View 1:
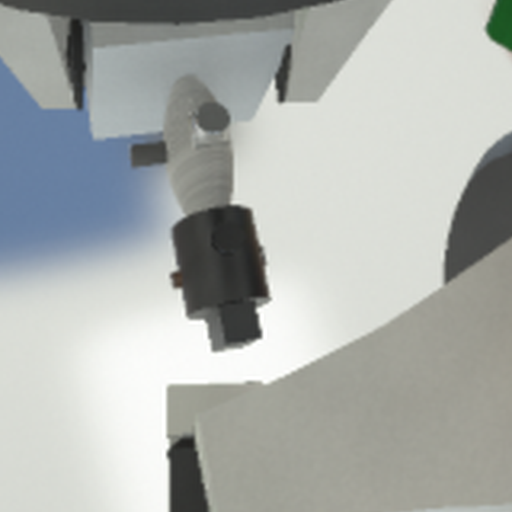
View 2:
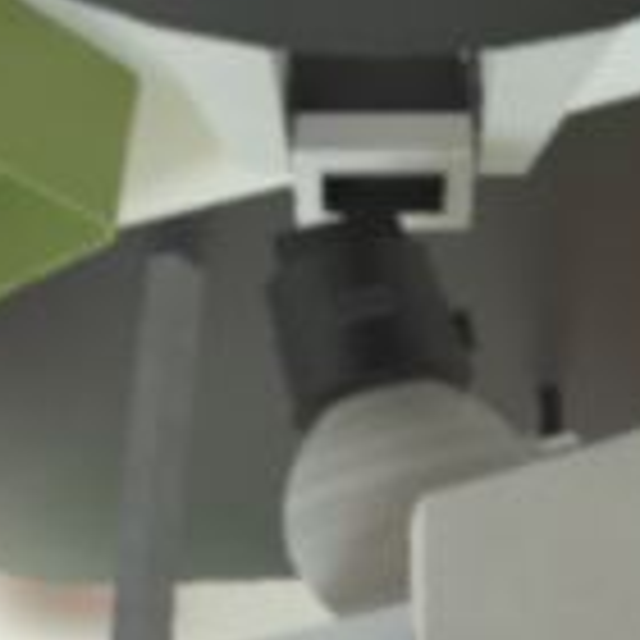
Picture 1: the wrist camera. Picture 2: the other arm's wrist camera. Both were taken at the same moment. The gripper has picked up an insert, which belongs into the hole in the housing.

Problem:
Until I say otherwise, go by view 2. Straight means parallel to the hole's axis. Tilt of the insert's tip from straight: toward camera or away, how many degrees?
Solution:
Toward, 8.3°
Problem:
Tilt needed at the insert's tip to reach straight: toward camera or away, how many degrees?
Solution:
Away, 8.3°
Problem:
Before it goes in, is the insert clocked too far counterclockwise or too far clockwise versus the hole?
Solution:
counterclockwise
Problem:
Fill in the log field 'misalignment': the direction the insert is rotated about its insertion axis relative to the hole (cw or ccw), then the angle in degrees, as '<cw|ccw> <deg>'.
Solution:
ccw 6.0
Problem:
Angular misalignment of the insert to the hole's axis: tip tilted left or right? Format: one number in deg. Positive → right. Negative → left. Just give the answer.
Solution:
-14.4
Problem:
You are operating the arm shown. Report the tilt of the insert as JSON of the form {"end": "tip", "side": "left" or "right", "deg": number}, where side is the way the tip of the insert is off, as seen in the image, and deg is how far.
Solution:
{"end": "tip", "side": "left", "deg": 14.4}
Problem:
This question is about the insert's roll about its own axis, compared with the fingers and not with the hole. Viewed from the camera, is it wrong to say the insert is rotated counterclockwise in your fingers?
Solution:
No
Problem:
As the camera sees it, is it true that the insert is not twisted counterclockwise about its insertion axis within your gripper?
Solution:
No
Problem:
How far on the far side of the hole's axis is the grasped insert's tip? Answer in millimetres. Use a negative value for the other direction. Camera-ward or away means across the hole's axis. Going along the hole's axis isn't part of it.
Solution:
-4
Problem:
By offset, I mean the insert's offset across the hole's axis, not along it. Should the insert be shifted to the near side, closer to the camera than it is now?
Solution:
No
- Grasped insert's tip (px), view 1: [236, 346]
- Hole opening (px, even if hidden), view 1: [212, 401]
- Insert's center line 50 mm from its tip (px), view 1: [178, 58]
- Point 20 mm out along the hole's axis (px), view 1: [207, 275]
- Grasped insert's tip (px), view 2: [336, 232]
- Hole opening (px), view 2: [383, 194]
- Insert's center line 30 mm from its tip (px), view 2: [409, 493]
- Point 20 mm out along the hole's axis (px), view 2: [383, 331]
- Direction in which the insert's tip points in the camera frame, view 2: [-0.26, -0.74, 0.62]
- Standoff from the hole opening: 10 mm
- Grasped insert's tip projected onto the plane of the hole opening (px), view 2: [339, 168]
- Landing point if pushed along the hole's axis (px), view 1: [240, 408]
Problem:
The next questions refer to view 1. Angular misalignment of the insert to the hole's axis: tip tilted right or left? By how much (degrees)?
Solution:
Right, 7.9°
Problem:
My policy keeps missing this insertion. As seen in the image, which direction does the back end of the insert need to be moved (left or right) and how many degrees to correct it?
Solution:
Right, 7.9 degrees
